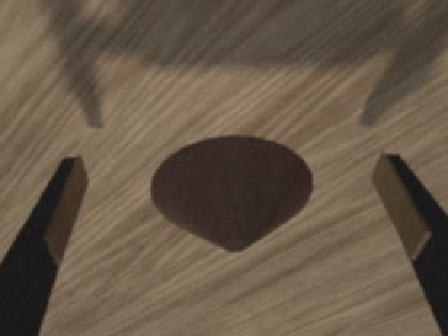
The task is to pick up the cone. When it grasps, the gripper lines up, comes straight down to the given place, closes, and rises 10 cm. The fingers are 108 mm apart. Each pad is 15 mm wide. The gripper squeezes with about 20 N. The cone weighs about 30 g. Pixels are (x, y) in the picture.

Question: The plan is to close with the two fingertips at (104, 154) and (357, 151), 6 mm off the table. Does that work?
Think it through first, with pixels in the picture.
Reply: Way in: clear.
The fingers overlap it by 3 mm from their tips.
They meet a corner or a slope.
That's too steep for friction to hold.
Answer: No
